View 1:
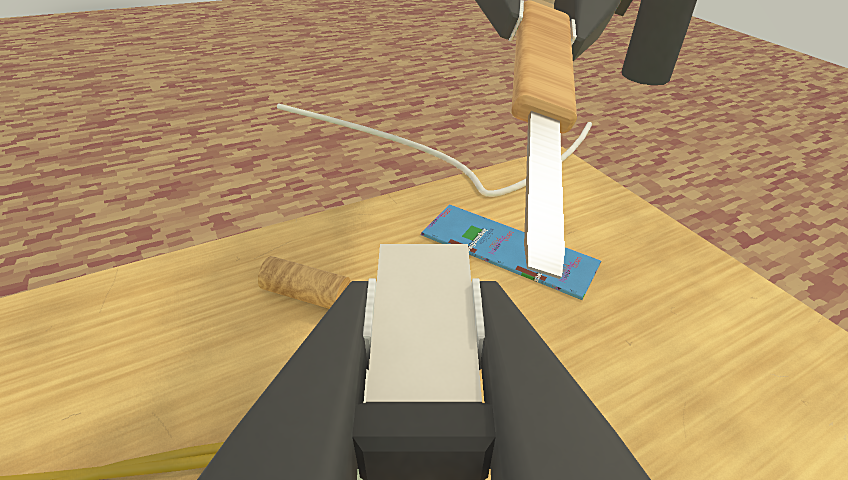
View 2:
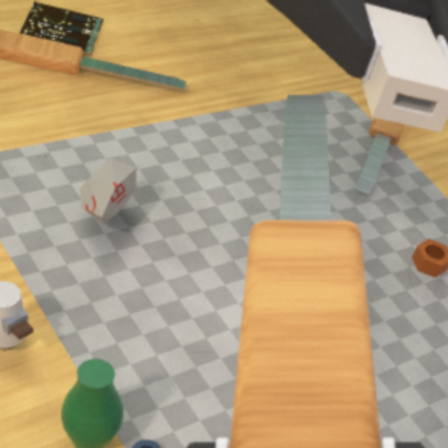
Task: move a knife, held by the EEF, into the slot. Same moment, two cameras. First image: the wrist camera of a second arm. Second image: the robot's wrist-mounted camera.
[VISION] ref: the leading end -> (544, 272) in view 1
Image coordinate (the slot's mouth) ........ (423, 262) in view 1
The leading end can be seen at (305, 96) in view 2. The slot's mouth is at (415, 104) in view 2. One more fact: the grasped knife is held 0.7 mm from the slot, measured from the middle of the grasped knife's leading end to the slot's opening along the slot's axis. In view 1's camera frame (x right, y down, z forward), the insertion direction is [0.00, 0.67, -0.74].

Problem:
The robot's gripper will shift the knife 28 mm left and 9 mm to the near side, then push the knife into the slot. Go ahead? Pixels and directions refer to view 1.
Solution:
Not yet. Tilt the knife's tail end 9° left and 4° to the far side, pivoting on its leading end. Twist it 17° clockwise, as seen from its tail end. Then make that move, and slide it straight in.
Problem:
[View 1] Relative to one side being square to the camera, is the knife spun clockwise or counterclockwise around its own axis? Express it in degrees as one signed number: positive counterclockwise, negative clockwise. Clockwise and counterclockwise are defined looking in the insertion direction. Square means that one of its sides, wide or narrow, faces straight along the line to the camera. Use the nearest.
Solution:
26
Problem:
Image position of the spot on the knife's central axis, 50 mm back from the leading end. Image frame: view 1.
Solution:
(544, 146)
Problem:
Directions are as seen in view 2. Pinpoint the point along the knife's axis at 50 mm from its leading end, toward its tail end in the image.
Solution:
(305, 196)
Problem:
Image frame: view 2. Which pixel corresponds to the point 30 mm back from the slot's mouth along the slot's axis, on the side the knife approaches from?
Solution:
(441, 173)
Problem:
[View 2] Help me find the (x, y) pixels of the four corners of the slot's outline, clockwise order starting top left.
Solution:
(398, 94), (437, 103), (432, 114), (393, 105)
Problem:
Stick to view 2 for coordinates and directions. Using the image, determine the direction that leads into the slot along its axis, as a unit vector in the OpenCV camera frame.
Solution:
[-0.12, -0.75, 0.65]
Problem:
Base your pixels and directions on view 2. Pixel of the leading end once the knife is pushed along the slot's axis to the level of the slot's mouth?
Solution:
(304, 94)
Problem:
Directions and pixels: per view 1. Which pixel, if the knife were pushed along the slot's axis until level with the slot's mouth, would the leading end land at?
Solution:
(544, 274)
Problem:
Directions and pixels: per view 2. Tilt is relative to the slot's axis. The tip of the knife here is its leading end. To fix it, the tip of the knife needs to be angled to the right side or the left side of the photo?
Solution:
It needs to be angled to the left side.
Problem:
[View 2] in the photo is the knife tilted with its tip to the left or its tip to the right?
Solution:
right
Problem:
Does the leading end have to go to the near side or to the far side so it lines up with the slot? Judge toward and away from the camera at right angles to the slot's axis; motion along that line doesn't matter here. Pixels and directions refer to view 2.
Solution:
far side
